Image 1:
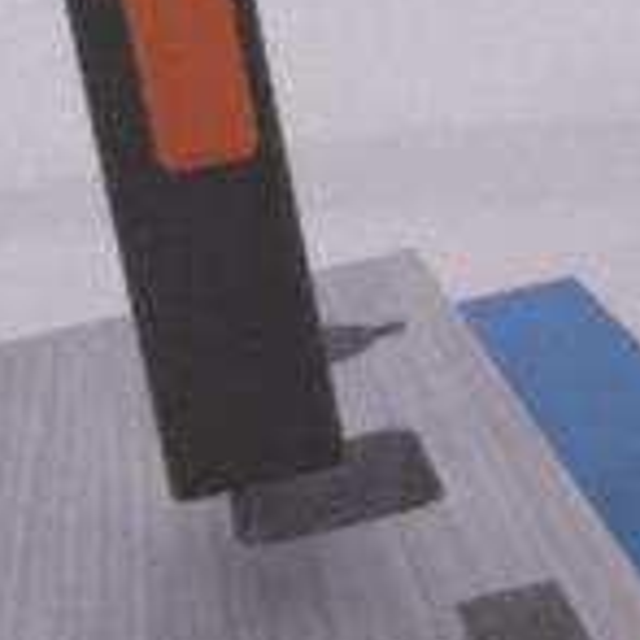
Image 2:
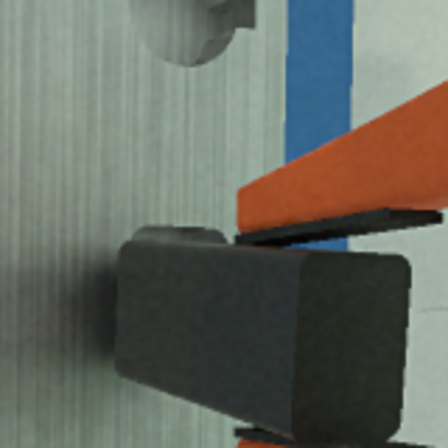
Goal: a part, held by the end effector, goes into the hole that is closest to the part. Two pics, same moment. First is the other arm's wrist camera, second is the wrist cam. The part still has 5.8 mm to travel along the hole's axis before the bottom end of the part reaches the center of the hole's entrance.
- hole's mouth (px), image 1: [331, 483]
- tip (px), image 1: [252, 440]
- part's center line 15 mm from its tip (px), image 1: [218, 277]
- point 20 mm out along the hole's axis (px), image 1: [286, 265]
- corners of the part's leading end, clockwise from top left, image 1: [161, 419], [323, 381], [351, 464], [171, 507]
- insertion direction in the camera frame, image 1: [0.19, 0.98, 0.11]
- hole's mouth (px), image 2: [179, 301]
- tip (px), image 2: [161, 309]
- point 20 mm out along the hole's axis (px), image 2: [240, 302]
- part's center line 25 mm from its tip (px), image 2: [241, 325]
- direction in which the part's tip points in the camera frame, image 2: [-0.39, -0.11, 0.91]
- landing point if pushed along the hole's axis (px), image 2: [145, 309]
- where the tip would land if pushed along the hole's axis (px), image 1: [265, 504]
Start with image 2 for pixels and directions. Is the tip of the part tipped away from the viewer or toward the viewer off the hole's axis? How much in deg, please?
0°
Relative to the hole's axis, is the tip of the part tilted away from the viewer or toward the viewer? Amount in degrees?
0°
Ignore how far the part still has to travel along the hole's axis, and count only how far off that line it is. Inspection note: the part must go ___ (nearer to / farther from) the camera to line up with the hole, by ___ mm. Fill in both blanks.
Farther from, 6 mm
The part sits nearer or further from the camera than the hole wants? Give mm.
Nearer, 6 mm.
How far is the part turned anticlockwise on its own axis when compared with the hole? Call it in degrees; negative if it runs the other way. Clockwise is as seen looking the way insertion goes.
0
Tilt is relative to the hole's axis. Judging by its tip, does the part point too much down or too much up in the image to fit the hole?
up
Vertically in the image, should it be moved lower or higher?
Higher
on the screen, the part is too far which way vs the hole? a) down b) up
a
